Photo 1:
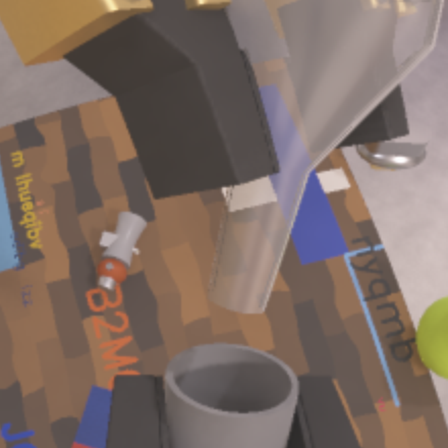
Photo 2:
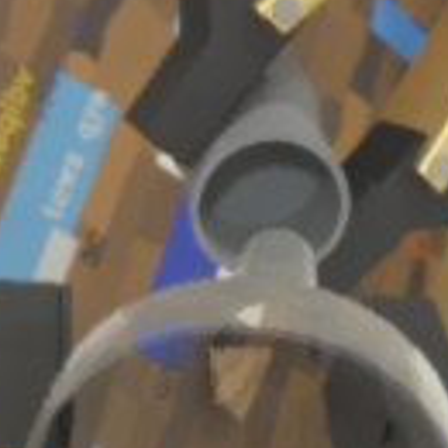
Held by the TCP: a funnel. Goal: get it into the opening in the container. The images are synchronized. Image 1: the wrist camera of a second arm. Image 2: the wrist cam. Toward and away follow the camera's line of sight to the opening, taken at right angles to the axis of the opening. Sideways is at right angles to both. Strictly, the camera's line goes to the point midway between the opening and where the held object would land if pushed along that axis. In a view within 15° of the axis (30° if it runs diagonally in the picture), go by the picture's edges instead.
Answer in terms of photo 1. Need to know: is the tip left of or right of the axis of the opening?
Left
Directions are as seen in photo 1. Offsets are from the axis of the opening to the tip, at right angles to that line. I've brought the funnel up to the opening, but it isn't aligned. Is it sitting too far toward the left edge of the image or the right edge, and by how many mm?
The left edge, 1.3 mm
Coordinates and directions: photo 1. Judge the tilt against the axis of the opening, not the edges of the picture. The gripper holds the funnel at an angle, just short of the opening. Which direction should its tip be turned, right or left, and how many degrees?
Right, 8 degrees
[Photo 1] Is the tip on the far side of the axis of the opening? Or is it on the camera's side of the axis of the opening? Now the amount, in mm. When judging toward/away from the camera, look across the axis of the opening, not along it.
Far side, 1.7 mm
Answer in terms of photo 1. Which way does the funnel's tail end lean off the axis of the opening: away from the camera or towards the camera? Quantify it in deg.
Away, 8°
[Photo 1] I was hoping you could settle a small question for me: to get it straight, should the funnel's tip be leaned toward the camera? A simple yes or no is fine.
No
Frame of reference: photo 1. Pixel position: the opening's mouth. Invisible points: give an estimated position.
(232, 377)
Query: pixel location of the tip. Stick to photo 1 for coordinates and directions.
(235, 302)
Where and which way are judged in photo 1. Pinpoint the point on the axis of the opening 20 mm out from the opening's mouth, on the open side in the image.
(245, 282)
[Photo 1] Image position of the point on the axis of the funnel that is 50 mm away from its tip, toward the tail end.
(300, 29)
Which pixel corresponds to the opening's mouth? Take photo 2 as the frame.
(270, 208)
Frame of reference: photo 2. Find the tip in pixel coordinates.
(278, 262)
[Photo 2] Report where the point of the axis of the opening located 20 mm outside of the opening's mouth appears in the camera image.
(289, 265)
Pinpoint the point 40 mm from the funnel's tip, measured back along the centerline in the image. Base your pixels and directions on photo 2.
(258, 405)
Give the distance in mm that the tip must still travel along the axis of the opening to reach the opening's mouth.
15.0 mm
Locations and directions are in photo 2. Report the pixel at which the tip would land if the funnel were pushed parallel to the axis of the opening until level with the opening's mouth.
(265, 220)
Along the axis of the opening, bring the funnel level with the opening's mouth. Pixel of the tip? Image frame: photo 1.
(226, 371)
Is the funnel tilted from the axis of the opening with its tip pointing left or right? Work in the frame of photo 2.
Right
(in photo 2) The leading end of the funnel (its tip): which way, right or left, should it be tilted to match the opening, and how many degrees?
Left, 10°
